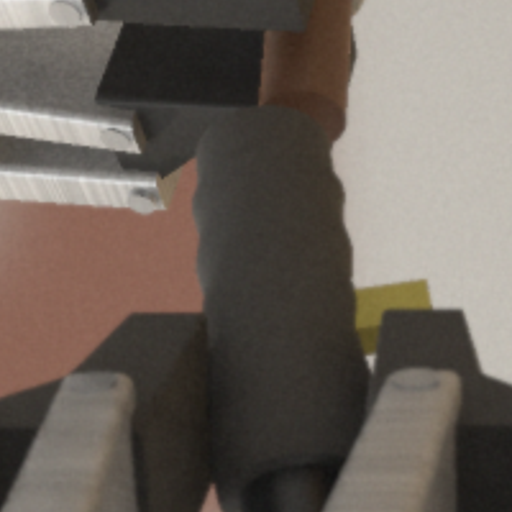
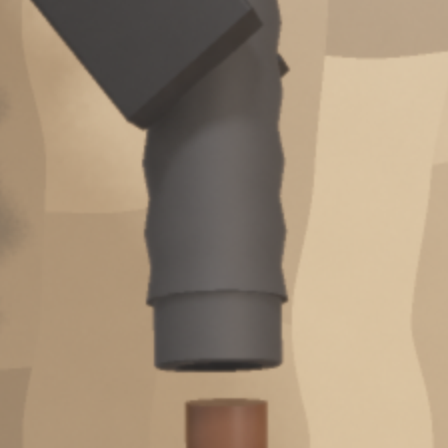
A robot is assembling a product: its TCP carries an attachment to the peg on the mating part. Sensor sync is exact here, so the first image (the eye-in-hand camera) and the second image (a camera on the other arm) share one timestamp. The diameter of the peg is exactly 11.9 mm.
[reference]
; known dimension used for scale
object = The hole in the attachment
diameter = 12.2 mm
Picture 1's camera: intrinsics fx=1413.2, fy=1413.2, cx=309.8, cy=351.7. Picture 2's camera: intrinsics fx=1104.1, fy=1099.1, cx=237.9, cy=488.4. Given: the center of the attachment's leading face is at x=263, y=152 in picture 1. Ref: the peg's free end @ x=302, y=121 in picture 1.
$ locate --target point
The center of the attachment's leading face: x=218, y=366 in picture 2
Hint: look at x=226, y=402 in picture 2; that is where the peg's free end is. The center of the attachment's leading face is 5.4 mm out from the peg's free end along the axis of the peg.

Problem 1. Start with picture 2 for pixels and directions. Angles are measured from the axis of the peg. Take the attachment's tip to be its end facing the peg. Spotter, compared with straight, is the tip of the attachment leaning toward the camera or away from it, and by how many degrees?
Toward the camera, 9.2°
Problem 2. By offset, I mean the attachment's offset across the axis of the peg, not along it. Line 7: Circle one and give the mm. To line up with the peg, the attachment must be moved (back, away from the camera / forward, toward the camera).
Back, away from the camera, 5 mm
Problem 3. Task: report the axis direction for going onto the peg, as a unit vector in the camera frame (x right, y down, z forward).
[0.01, 0.98, 0.17]
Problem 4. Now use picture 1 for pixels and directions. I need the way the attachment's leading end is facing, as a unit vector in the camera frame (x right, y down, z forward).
[-0.10, -0.81, 0.58]
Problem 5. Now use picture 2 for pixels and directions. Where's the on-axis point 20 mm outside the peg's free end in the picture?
x=224, y=260
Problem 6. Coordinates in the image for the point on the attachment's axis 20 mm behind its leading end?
x=215, y=222
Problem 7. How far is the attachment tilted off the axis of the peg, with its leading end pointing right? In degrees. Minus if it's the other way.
0.8
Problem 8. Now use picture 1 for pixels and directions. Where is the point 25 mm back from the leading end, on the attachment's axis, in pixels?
x=279, y=302
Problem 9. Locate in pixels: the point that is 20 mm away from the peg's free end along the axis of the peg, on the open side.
x=293, y=241
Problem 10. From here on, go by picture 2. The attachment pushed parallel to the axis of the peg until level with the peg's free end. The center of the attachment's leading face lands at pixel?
x=219, y=405
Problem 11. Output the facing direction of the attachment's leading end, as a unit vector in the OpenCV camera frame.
[0.03, 1.00, 0.02]
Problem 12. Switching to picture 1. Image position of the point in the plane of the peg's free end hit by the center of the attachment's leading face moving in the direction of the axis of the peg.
x=265, y=121
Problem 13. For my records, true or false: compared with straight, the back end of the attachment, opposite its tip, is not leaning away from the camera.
True
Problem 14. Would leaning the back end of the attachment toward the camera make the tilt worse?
Yes
